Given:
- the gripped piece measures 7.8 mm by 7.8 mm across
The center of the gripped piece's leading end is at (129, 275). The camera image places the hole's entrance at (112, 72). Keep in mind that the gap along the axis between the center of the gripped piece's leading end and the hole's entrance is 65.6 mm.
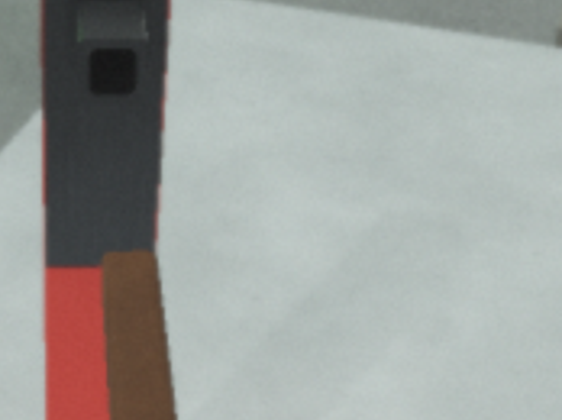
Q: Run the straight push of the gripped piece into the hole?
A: Yes. It's lined up and straight, so slide it straight in.

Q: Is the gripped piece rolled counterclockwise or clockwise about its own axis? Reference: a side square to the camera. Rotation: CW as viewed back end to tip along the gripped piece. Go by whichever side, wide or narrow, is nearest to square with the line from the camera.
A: clockwise

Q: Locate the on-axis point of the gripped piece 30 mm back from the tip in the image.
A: (141, 408)

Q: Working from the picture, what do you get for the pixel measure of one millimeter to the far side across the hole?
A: 5.5

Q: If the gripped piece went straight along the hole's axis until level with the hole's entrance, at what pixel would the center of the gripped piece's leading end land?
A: (113, 71)

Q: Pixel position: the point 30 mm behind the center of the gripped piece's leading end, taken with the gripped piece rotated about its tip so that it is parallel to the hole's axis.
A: (140, 408)
